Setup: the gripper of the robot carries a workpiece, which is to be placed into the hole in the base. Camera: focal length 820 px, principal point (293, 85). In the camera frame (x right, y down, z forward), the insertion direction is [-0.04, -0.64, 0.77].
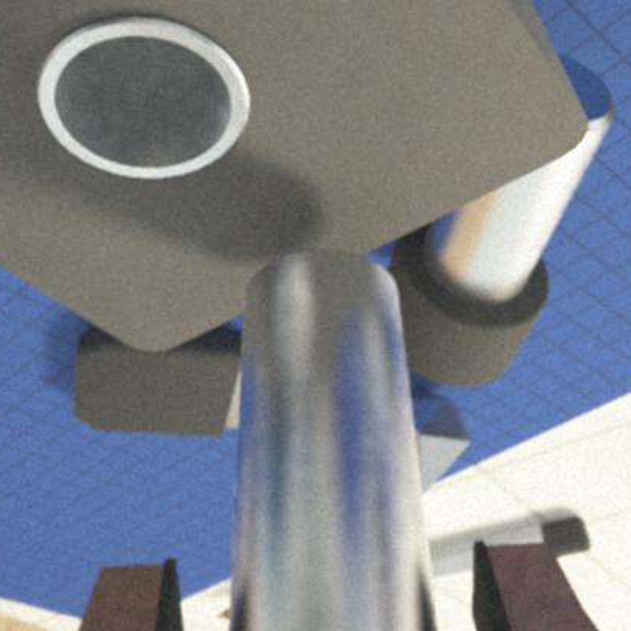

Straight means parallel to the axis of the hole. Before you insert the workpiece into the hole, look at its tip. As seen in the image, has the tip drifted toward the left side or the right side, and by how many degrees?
The right side, 2 degrees

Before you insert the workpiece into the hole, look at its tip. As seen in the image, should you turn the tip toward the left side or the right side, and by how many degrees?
The left side, 2 degrees

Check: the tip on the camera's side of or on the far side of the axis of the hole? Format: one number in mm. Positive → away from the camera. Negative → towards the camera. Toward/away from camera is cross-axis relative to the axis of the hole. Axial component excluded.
28
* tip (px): (320, 291)
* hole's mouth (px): (143, 106)
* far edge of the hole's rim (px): (148, 168)
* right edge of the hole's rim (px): (231, 107)
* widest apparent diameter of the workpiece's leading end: 134 px
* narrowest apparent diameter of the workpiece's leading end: 82 px
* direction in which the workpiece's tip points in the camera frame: [0.00, -0.64, 0.77]
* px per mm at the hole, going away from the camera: 6.2
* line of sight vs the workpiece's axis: 54 deg

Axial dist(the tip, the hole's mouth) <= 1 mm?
no
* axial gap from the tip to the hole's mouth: 7 mm
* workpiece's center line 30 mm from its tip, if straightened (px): (338, 517)
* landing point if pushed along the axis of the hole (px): (317, 252)
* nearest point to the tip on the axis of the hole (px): (137, 145)
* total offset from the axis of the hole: 36 mm
